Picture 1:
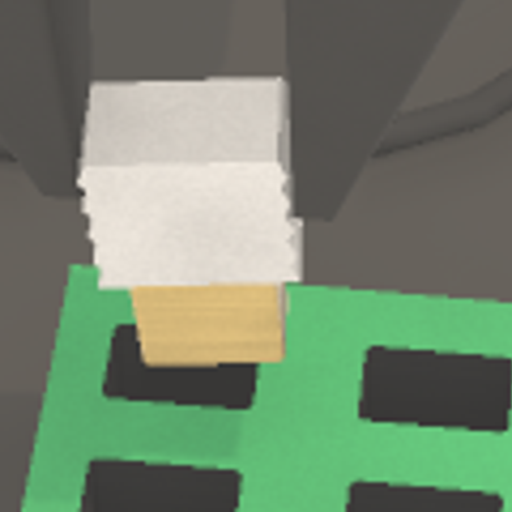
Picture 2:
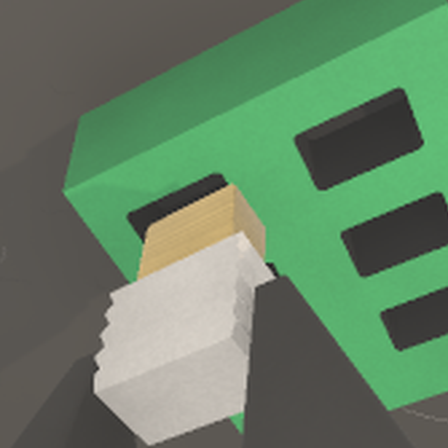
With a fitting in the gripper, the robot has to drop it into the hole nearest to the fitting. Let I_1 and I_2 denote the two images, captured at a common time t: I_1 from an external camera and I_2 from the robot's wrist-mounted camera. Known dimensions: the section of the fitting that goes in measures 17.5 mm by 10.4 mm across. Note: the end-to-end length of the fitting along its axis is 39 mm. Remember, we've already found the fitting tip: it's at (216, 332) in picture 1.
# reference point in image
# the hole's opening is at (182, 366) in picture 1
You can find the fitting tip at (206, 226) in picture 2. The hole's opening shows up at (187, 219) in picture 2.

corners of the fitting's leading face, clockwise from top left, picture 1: (152, 303), (284, 299), (282, 361), (147, 365)
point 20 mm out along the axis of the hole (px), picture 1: (178, 266)
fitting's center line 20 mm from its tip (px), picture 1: (200, 228)
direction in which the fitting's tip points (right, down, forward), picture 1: [0.04, 0.63, 0.78]
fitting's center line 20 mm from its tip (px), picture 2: (197, 304)
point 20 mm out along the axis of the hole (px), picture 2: (185, 289)
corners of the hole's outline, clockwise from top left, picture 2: (123, 215), (220, 170), (250, 223), (157, 263)
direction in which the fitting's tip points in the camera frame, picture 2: [0.07, -0.72, 0.69]
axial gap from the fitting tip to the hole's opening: 6 mm
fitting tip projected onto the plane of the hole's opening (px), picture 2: (206, 205)
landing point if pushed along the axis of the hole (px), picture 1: (217, 363)
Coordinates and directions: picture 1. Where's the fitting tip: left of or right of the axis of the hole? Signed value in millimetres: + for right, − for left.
4
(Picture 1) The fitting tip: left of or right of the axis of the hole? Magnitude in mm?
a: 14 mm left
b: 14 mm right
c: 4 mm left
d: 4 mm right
d
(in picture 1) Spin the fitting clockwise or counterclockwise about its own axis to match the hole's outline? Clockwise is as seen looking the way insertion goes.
clockwise
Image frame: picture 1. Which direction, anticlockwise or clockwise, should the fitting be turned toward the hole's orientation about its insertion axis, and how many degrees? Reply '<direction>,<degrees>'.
clockwise,5
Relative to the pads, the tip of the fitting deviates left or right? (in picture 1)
right
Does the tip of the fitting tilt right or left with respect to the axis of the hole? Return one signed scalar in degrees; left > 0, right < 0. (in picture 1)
-5
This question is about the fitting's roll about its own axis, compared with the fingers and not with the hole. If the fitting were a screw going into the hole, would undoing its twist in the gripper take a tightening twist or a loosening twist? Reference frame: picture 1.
It would take a tightening twist of 5 degrees.
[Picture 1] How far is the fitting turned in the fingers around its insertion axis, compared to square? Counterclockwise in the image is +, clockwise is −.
5°
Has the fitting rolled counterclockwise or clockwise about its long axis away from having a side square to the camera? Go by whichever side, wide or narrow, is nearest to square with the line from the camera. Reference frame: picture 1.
clockwise
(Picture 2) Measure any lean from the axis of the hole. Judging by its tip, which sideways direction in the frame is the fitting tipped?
Right
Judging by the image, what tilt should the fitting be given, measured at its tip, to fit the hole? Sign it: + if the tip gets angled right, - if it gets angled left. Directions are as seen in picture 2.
-4°
